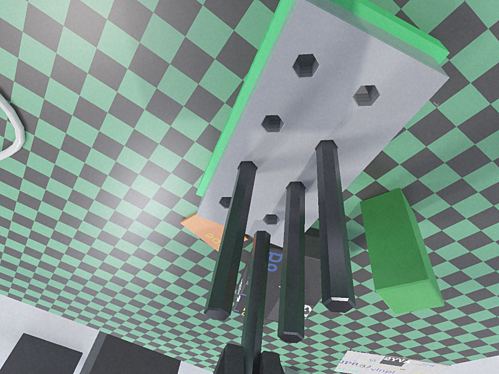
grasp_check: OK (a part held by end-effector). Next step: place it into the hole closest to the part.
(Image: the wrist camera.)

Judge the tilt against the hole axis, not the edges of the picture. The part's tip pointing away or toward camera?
toward
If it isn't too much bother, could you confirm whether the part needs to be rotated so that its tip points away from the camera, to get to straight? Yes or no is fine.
Yes
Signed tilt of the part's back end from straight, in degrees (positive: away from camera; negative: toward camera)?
+9°
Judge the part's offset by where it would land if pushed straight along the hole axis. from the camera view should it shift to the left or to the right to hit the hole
to the right
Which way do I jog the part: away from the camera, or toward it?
away
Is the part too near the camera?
Yes
